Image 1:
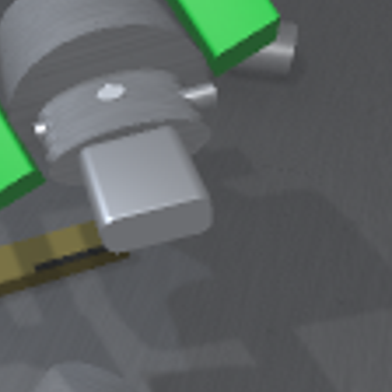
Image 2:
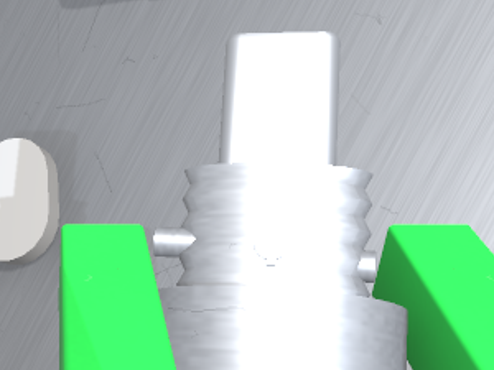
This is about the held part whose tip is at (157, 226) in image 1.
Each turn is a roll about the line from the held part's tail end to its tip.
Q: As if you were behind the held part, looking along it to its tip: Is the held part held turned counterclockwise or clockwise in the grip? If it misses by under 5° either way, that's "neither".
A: counterclockwise

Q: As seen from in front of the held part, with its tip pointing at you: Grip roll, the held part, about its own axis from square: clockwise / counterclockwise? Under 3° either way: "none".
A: clockwise

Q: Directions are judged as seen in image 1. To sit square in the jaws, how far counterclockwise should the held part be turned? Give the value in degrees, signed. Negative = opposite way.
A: 17

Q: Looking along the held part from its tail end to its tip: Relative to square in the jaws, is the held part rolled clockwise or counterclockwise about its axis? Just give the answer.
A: counterclockwise
